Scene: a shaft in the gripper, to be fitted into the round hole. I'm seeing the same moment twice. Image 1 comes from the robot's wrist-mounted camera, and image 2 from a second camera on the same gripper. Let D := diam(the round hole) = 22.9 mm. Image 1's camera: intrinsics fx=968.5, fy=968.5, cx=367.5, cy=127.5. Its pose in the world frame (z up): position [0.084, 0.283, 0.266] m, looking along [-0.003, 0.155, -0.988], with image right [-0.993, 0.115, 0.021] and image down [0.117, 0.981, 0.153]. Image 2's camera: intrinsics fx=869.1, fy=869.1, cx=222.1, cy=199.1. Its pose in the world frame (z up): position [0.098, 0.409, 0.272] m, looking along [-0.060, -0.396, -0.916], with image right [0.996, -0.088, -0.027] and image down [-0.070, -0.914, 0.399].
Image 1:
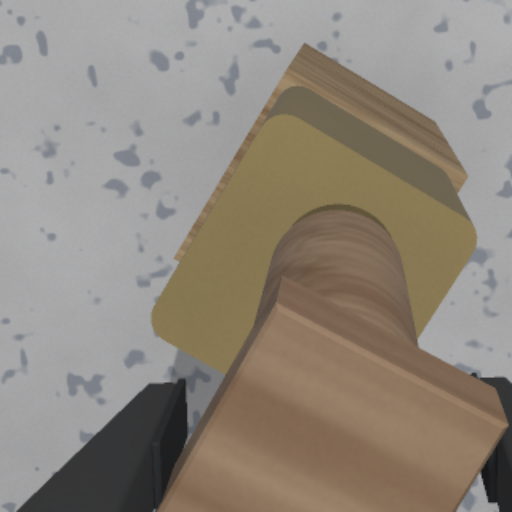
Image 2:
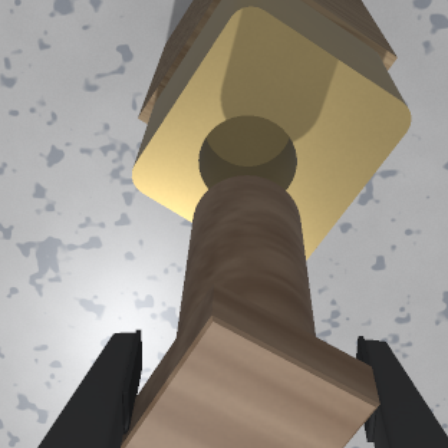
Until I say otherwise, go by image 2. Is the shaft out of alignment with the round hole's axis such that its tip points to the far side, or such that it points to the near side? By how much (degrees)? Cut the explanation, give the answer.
0 degrees

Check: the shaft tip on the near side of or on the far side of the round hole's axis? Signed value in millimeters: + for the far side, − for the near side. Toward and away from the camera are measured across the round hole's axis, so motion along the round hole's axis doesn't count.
+4.8

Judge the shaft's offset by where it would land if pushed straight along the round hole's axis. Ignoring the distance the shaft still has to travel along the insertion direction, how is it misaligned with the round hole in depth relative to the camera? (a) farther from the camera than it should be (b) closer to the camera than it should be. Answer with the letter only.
a
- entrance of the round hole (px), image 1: (338, 261)
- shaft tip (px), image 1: (336, 275)
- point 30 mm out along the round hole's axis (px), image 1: (336, 314)
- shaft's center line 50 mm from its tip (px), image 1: (331, 404)
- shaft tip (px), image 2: (246, 225)
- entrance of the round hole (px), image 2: (247, 162)
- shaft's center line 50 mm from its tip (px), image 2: (245, 362)
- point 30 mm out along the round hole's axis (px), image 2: (247, 216)
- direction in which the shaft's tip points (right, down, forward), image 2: [0.03, -0.40, 0.92]
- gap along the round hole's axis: 24.2 mm
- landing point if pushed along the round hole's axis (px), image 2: (246, 181)
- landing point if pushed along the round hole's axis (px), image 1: (337, 237)
